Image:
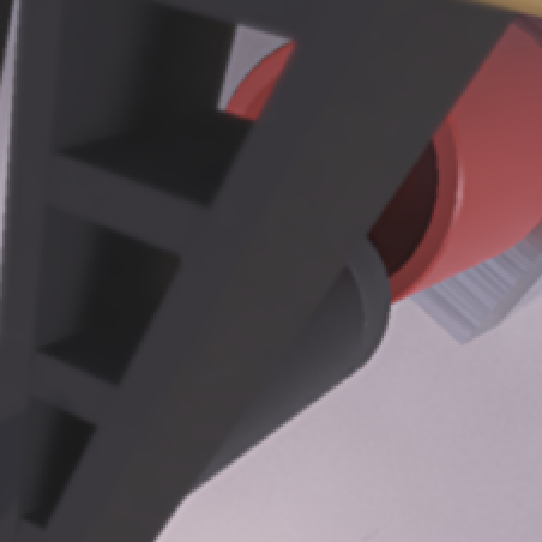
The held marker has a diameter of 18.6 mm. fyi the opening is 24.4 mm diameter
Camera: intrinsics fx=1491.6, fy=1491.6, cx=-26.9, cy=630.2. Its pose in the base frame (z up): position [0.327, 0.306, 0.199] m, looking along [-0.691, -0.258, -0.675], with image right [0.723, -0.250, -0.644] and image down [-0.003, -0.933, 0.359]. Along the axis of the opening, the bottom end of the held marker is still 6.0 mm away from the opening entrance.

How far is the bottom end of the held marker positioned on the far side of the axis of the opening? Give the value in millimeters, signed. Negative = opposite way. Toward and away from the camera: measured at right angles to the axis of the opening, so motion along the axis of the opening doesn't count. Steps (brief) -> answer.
Leading end at [307, 298], opening at [328, 180]
Gap along the axis ≈ 6.0 mm
Pushed straight in, it lands at [334, 286]
Its miss has a component of 25.9 px away from the camera
Scale that way ≈ 8.57 px/mm
Offset = 25.9 / 8.57 = 3.0 mm
=> 3.0
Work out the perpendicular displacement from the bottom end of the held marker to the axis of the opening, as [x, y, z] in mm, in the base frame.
[1.6, 11.0, 0.0]
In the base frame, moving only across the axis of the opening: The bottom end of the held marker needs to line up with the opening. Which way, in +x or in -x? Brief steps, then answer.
Move down in the image ≈ -10.7 mm, along [0.13, -0.99, 0.00]
Move away from the camera ≈ -3.0 mm, along [-0.99, -0.13, 0.00]
x: -10.7 × 0.13 + -3.0 × -0.99 = 1.6 mm
=> +x
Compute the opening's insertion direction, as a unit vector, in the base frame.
[0.00, 0.00, -1.00]
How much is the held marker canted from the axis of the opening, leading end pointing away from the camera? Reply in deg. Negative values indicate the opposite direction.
7
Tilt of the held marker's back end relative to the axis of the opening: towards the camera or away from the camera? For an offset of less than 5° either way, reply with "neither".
towards
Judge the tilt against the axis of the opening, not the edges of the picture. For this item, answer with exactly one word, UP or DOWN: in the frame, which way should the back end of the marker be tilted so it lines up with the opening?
UP
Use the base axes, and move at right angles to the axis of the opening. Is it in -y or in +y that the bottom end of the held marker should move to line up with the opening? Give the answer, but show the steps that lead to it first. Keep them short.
Move down in the image ≈ -10.7 mm, along [0.13, -0.99, 0.00]
Move away from the camera ≈ -3.0 mm, along [-0.99, -0.13, 0.00]
y: -10.7 × -0.99 + -3.0 × -0.13 = 11.0 mm
=> +y
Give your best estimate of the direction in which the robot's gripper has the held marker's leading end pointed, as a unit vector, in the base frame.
[-0.12, 0.03, -0.99]
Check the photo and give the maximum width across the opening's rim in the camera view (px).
239
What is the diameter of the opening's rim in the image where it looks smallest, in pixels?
210
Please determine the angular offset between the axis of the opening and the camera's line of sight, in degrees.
29
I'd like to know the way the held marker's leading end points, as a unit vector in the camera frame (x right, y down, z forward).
[0.54, -0.39, 0.75]
